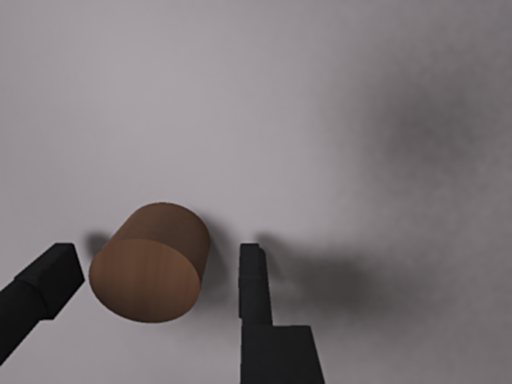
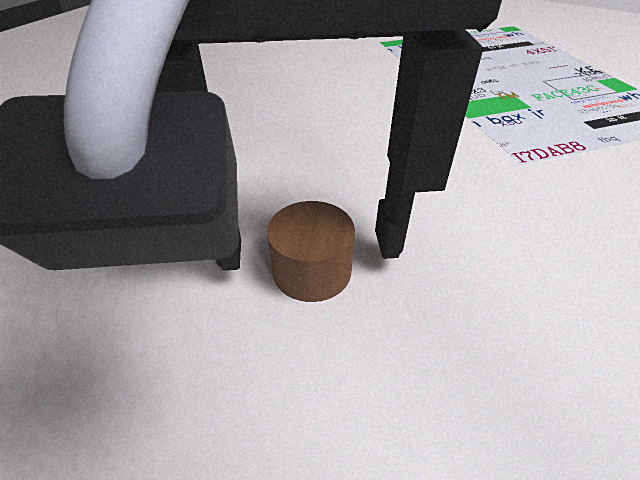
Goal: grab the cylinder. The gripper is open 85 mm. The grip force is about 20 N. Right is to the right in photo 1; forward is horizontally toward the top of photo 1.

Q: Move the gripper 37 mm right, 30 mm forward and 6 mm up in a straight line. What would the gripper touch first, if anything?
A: The cylinder
